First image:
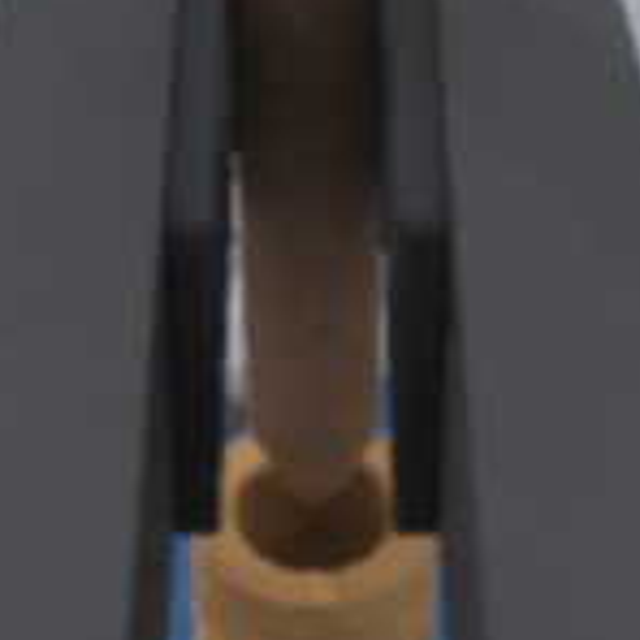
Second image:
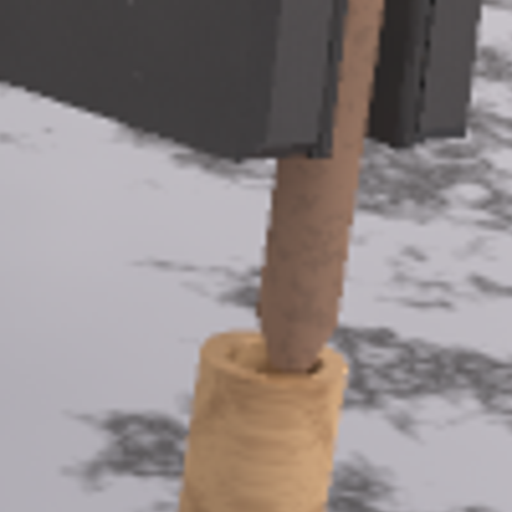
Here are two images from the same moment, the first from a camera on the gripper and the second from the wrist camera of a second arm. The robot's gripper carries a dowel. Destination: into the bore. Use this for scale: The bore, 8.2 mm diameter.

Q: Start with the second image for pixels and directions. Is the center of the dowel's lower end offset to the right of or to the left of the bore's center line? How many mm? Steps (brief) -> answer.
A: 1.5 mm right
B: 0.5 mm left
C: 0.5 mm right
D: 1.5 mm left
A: Bottom at (290, 364), bore at (274, 357)
Gap along the axis ≈ 0.2 mm
Pushed straight in, it lands at (290, 367)
Its miss has a component of 16.9 px to the right
Scale that way ≈ 11.41 px/mm
Offset = 16.9 / 11.41 = 1.5 mm
So: A

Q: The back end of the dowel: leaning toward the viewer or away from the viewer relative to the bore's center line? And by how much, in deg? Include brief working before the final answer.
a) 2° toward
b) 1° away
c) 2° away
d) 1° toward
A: If it were straight, the dowel would be seen about 69° from end-on
It's seen about 71° from end-on
Its back end leans 71 - 69 = 2° away from the viewer, so its bottom points toward the viewer
So: c

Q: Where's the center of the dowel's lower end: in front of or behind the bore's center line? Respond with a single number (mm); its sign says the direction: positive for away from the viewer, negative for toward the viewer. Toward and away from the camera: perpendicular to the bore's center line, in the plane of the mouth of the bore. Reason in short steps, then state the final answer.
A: The second image: bottom at (290, 364), bore at (274, 357)
The first image: bottom at (314, 475), bore at (314, 509)
Let g be the gap along the axis, d the offset away from the second image's camera, and s the offset to the right in the second image
s ≈ 1.5 mm
In the second image it looks -0.4 mm out along the axis: 0.93 g + 0.36 d = -0.4
In the first image it looks 1.7 mm out along the axis: 0.72 g - 0.53 d + 0.46 s = 1.7
Solving: g = 0.2 mm, d = -1.6 mm
So: -1.6

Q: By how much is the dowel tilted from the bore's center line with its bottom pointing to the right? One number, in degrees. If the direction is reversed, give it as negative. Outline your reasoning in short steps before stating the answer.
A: Bottom at (290, 364)
10 mm back along its center line: (305, 256)
If it were straight, that would be at (306, 258)
The difference has a component of 1.3 px to the left
At about 11.56 px/mm, that's 1.3 / 11.56 = 0.1 mm
Its back end leans asin(0.1 / 10) = 1° that way, so its bottom points to the right
So: 1
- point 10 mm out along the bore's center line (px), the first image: (314, 361)
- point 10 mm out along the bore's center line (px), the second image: (290, 251)
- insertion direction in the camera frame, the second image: [-0.15, 0.91, 0.39]
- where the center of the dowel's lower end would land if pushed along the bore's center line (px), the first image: (314, 478)

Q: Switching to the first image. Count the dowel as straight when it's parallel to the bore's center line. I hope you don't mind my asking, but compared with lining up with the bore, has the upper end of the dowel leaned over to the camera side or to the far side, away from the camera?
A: Camera side

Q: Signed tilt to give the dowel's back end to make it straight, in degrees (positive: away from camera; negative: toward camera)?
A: +2°
